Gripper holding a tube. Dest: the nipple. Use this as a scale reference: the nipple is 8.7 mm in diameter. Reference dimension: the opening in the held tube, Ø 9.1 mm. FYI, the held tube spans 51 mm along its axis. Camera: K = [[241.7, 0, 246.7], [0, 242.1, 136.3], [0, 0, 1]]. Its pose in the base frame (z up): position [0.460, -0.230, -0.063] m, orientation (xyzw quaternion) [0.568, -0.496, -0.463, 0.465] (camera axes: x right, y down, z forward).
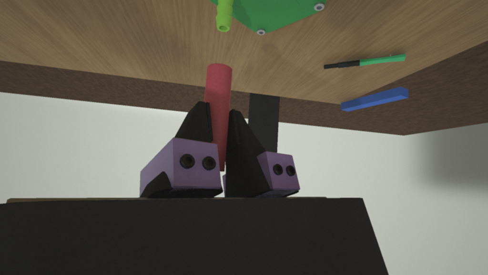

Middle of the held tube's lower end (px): (219, 68)
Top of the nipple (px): (223, 28)
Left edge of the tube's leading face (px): (207, 67)
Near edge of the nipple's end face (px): (223, 24)
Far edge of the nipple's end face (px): (222, 31)
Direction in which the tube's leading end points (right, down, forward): [0.07, -0.99, 0.14]
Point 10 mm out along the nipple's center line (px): (221, 45)
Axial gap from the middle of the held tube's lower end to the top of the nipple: 24.0 mm
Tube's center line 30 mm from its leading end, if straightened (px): (214, 127)
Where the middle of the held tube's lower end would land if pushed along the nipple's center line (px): (223, 24)
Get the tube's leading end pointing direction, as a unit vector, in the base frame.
[0.00, 0.00, -1.00]
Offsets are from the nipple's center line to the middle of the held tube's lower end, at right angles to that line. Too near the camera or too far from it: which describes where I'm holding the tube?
Too near the camera.
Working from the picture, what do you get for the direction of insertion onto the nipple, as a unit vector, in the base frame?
[0.00, 0.00, -1.00]
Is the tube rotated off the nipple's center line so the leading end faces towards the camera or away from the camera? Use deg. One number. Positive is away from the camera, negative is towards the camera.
0
